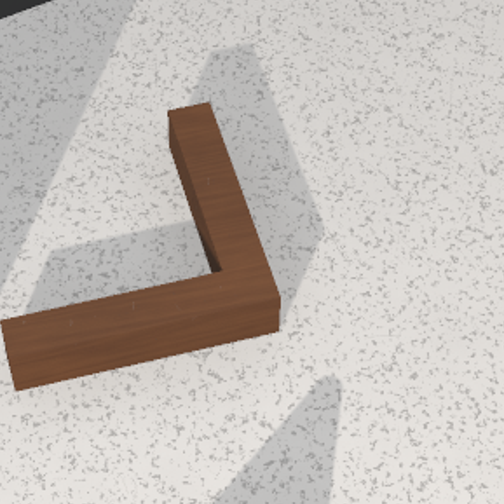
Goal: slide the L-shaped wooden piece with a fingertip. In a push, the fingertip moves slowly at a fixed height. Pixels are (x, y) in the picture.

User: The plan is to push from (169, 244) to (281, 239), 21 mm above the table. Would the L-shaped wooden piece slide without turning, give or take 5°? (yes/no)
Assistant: no
